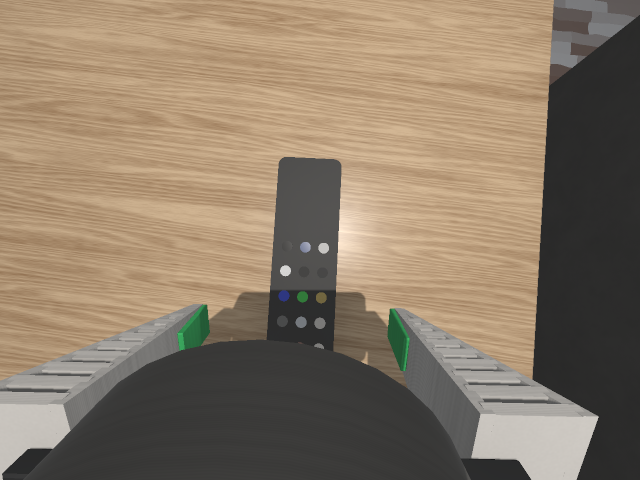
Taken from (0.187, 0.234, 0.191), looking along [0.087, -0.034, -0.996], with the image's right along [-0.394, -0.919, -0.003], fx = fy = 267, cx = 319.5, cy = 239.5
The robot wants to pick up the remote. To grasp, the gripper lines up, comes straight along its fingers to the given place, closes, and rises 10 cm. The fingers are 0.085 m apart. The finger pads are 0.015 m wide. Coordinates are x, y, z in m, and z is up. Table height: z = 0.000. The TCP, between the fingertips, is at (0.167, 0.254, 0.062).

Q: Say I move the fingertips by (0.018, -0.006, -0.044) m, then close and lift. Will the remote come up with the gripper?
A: Yes.
